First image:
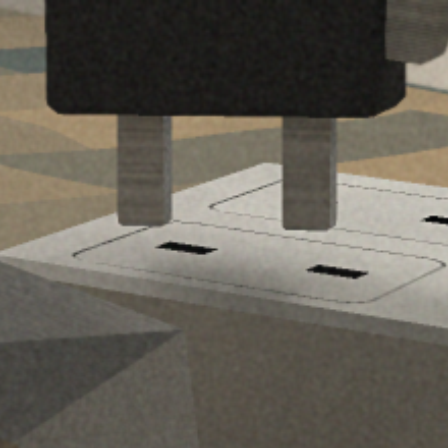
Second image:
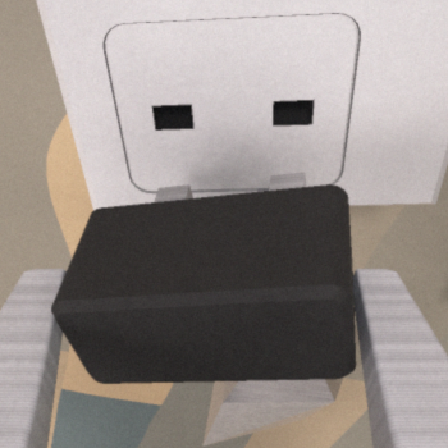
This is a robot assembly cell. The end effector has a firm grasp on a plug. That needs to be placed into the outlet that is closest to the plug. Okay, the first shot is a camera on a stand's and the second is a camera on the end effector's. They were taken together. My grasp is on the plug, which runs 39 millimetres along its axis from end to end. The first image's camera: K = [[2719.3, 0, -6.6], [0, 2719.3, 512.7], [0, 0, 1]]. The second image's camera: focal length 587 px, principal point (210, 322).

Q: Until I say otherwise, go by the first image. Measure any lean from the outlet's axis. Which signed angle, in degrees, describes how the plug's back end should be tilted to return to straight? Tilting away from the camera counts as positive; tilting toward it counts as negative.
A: -4°
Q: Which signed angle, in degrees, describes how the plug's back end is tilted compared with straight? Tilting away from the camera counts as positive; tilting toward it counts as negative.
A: +4°
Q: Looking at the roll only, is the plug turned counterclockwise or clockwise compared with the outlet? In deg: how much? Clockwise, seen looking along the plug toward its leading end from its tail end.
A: Counterclockwise, 9°
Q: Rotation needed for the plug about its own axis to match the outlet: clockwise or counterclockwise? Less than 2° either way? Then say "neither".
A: Clockwise
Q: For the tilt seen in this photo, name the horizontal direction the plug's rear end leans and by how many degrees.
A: Left, 4°
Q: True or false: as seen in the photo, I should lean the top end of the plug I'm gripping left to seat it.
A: False
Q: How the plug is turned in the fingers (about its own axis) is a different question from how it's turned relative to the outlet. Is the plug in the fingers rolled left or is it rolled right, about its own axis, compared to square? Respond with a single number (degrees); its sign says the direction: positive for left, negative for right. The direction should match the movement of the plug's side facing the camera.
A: -13
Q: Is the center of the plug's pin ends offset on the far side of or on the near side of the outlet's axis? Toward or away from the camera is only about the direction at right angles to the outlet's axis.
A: Near side
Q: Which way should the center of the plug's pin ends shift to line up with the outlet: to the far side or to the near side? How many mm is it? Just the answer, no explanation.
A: Far side, 10 mm
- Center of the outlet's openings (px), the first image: (260, 259)
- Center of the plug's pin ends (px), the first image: (226, 226)
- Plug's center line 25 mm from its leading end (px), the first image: (226, 32)
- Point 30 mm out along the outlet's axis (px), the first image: (278, 35)
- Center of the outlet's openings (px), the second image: (232, 115)
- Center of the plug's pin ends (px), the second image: (231, 187)
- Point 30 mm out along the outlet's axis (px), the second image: (229, 223)
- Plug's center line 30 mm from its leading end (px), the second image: (210, 300)
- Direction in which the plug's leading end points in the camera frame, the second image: [0.13, -0.75, 0.65]
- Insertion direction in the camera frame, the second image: [0.04, -0.77, 0.64]
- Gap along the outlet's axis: 6 mm
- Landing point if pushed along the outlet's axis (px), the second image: (232, 168)
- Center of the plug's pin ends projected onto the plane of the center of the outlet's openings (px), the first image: (222, 273)
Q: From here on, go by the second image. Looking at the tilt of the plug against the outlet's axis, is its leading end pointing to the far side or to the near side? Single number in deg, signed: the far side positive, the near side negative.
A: 1
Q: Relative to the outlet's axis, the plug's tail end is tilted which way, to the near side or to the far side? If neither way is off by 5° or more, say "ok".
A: ok
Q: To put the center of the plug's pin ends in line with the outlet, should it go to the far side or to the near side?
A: Near side
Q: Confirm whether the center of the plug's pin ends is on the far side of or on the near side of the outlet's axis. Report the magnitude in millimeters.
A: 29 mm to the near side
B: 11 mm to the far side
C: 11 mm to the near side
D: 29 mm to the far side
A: B
